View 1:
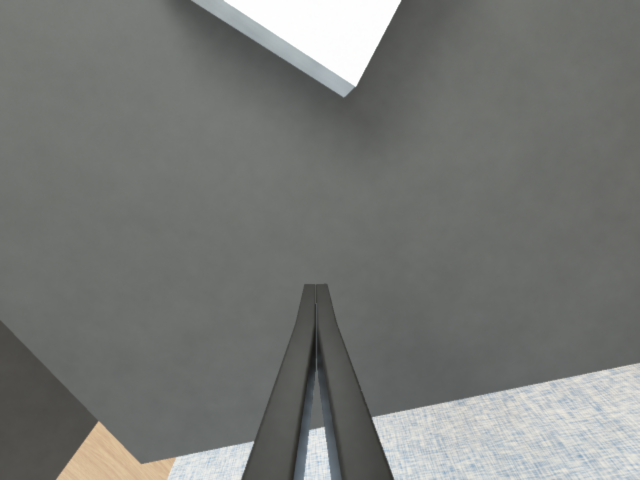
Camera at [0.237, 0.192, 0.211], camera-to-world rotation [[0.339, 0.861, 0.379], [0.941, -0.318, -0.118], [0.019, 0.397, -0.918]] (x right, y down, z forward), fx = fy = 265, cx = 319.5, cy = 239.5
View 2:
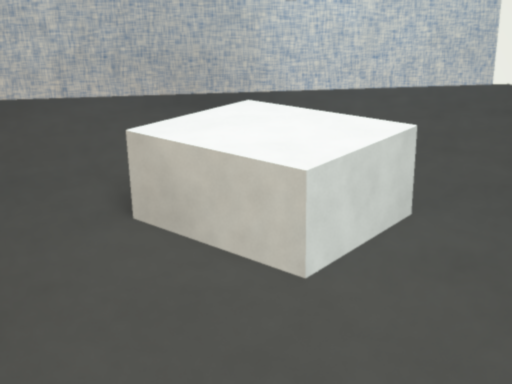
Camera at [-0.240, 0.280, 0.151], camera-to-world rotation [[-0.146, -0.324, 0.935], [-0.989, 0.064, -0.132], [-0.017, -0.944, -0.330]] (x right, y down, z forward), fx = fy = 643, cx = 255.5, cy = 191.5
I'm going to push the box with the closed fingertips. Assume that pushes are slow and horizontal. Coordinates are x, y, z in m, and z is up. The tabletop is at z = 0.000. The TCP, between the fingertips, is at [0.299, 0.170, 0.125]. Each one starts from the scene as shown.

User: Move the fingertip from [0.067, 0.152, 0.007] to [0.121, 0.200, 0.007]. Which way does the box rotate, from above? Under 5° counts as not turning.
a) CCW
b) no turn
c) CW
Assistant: b

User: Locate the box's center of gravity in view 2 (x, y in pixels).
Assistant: [271, 173]

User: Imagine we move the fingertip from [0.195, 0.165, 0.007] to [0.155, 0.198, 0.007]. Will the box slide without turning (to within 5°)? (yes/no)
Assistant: yes

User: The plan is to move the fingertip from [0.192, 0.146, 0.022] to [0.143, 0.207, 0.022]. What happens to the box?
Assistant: It slides along with almost no turn.

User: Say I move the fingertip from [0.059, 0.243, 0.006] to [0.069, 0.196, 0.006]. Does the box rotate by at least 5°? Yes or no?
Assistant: Yes

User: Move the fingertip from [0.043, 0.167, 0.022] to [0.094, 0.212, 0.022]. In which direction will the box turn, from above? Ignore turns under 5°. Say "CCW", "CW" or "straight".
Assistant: CW

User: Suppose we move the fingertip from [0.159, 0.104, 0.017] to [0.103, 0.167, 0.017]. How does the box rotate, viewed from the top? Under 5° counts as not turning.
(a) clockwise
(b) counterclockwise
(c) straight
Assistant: a

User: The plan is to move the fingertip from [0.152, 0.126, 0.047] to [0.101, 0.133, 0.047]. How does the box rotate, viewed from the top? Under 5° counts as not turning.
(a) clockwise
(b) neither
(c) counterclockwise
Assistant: a

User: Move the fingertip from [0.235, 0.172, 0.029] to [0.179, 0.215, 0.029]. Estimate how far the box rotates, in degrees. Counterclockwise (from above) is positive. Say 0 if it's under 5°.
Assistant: 13
